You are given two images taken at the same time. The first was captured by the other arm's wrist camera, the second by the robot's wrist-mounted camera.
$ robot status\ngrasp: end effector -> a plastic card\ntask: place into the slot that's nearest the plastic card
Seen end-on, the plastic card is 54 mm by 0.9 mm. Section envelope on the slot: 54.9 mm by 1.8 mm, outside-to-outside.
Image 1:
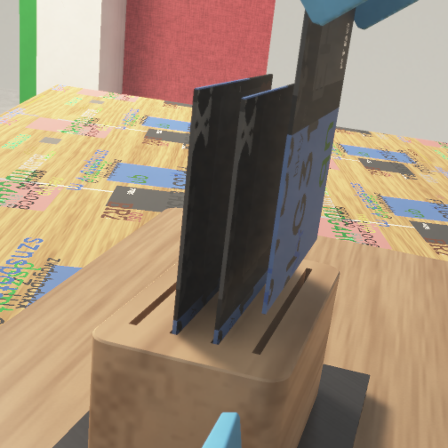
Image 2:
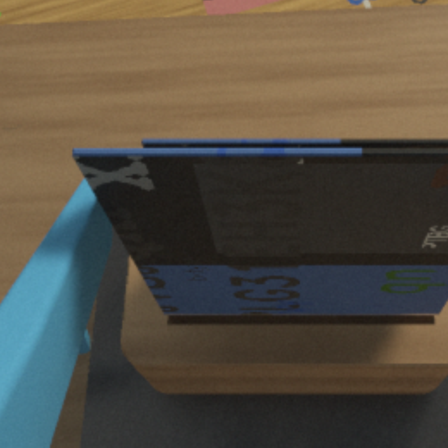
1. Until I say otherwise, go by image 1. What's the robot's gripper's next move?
It's lined up and straight, so push it straight in.
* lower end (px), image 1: x=293, y=271
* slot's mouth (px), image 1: x=286, y=304
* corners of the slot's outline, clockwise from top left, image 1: x=306, y=268, x=312, y=269, x=260, y=353, x=252, y=351
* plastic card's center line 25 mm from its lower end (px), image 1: x=309, y=172
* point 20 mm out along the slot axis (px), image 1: x=298, y=229
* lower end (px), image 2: x=301, y=312
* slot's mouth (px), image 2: x=301, y=319
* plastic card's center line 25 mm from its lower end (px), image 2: x=302, y=281
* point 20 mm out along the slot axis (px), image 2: x=302, y=297
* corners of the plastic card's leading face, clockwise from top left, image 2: x=171, y=309, x=431, y=309, x=431, y=314, x=171, y=314
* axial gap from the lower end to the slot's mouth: 9.2 mm
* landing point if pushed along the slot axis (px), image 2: x=301, y=321
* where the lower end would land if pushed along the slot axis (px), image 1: x=288, y=304
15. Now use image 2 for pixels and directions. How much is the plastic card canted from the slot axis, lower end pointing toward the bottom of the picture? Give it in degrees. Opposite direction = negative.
0
